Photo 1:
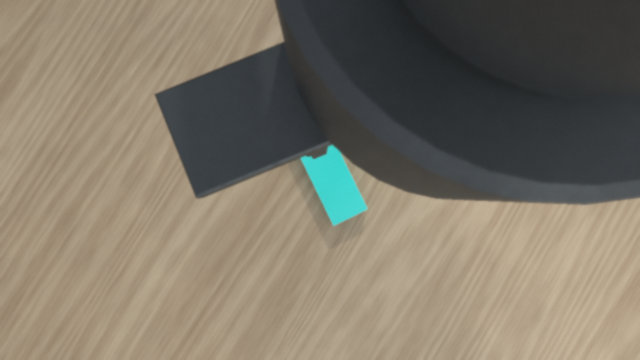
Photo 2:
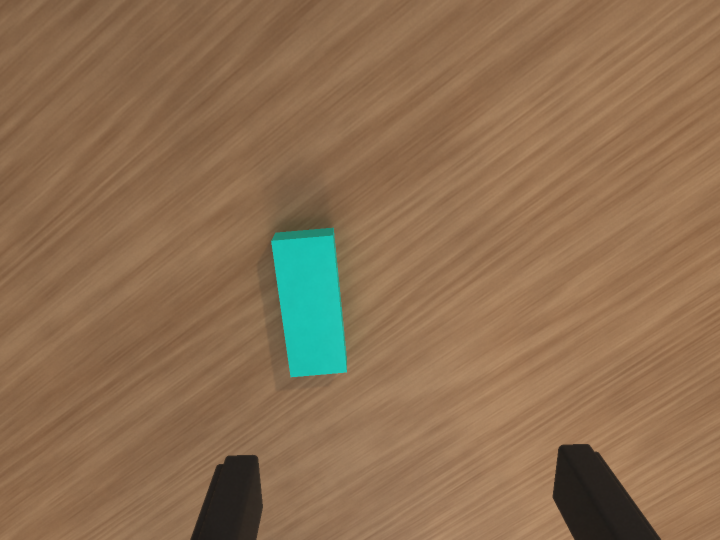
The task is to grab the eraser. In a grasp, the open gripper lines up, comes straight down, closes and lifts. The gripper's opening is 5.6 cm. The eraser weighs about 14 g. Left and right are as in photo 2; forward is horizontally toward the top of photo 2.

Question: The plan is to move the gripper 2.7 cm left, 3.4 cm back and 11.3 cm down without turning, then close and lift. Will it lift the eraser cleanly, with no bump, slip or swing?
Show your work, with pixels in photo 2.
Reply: Open fingertips: (244, 358) and (378, 354)
Their height above the table: 0.9 cm
Way in: clear.
The fingers overlap it by 0.4 cm from their tips.
Width at the pads: 2.3 cm
Once gripped, the pads press on it head-on.
Weight: about 14 g
Center of mass: (311, 303), 2.3 cm horizontally from the middle of where it's gripped
The pads can hold that.
Answer: Yes

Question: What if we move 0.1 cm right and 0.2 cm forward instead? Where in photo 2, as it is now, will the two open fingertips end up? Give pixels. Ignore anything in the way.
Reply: (266, 471) and (560, 461)

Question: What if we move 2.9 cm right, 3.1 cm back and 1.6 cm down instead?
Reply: (401, 537) and (632, 529)
